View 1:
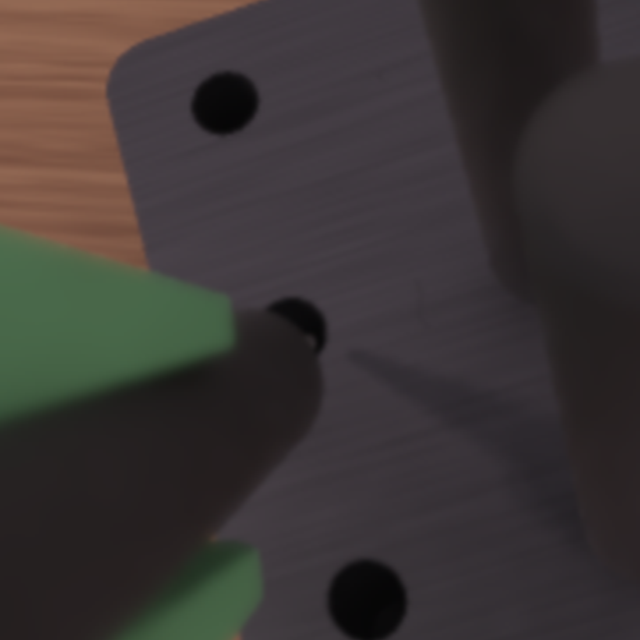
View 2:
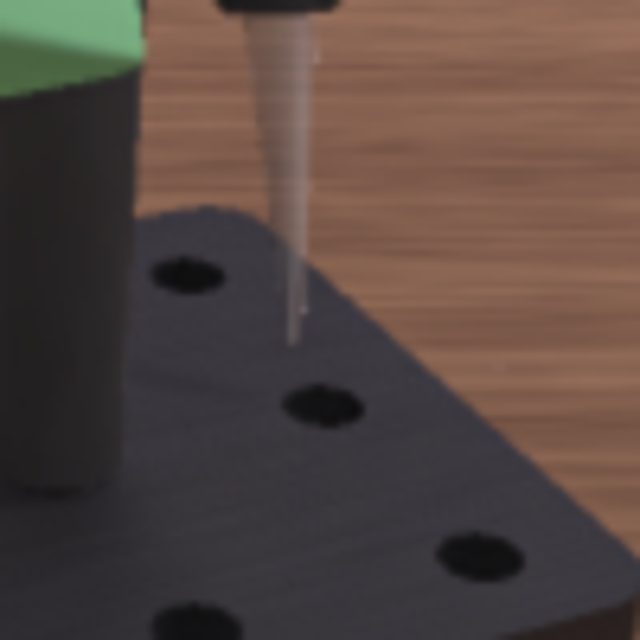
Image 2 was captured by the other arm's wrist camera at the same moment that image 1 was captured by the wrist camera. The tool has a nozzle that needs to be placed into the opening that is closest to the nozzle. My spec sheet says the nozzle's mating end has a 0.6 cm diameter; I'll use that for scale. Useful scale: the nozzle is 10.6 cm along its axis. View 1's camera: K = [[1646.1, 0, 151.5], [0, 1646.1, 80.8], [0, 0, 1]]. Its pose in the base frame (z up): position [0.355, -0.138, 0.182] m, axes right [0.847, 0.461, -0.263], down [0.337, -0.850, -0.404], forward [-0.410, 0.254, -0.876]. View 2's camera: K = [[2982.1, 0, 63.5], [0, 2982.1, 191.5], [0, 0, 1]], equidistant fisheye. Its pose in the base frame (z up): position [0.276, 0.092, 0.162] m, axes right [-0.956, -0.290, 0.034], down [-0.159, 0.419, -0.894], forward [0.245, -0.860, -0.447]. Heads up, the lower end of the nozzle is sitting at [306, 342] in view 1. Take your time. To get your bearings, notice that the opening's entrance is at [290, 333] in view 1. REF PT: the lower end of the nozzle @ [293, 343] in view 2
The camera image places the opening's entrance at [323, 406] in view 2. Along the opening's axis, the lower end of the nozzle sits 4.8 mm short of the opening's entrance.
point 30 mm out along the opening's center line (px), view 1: [214, 224]
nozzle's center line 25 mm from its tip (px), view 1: [255, 379]
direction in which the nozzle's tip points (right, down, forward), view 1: [0.24, 0.05, 0.97]
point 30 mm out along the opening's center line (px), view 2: [352, 68]
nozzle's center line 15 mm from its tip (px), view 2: [286, 158]
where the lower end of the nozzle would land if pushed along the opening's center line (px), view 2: [289, 394]
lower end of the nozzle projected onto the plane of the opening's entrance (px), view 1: [316, 356]
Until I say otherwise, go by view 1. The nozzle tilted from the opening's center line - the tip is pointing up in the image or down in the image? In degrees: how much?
21° up
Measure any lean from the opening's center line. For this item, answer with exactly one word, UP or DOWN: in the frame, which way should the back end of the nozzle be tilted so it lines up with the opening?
UP
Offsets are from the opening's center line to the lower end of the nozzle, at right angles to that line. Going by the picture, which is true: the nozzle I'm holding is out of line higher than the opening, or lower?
lower
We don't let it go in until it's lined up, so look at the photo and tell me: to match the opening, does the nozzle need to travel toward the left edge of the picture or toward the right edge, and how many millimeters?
Toward the left edge, 2.3 mm
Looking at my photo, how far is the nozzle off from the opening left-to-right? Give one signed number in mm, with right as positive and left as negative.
+2.3 mm
